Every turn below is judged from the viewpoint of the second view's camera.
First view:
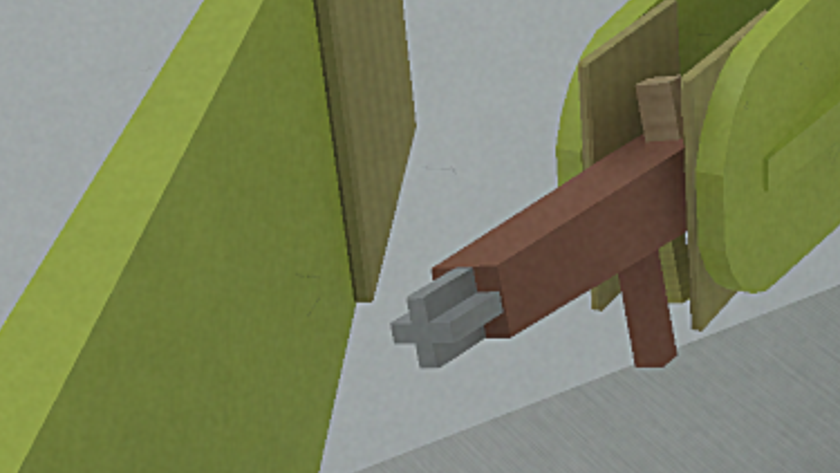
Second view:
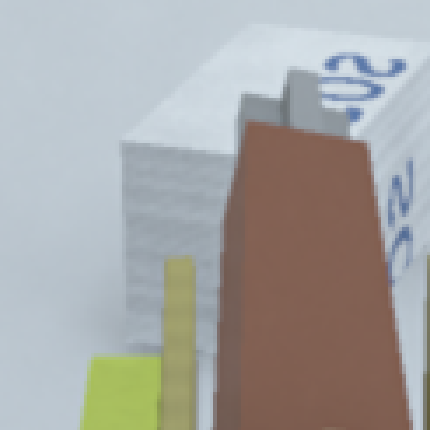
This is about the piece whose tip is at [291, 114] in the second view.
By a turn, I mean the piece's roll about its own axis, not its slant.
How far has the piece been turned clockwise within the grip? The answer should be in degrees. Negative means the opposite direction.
+12.5
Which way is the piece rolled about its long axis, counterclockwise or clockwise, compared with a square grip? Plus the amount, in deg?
clockwise, 12.5 deg
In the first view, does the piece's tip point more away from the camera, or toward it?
toward
